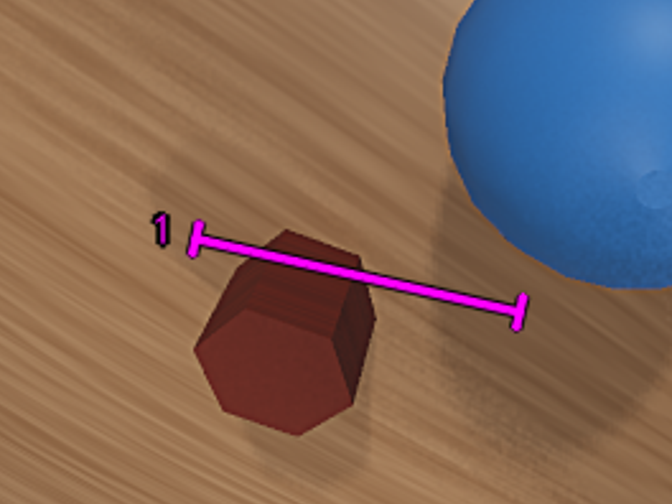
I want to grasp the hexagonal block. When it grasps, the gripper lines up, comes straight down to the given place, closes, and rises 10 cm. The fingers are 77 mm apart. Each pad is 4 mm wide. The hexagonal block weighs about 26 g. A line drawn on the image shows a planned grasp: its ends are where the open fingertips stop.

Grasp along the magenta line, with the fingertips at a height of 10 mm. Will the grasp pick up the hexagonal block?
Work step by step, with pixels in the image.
Open fingertips: (195, 238) and (519, 312)
Way in: clear.
The fingers overlap it by 21 mm from their tips.
They only catch its edge, so the first finger pushes it aside.
Answer: No.
